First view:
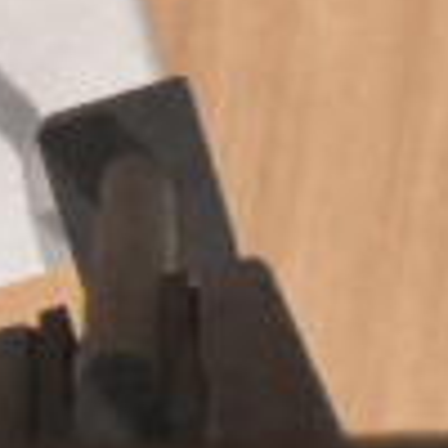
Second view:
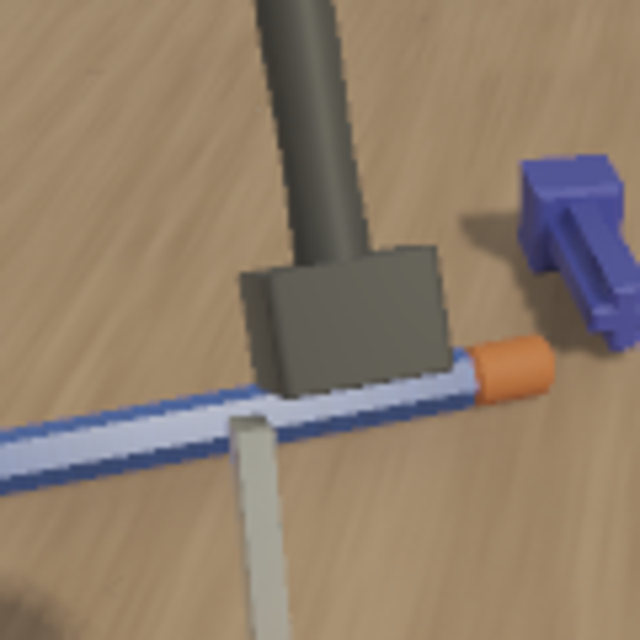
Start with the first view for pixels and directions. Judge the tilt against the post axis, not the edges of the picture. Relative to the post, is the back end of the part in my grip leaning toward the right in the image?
No

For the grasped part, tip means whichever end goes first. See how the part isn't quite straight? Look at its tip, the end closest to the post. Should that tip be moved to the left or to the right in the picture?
Left

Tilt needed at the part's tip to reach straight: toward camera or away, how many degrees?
Toward, 8°

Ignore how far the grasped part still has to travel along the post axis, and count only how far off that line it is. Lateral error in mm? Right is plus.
8.3 mm

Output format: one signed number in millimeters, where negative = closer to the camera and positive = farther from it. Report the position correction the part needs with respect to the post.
3.7

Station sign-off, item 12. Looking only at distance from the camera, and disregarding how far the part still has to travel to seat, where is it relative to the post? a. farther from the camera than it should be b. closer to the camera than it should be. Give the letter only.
b

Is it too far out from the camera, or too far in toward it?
Too far in toward the camera, 3.7 mm.
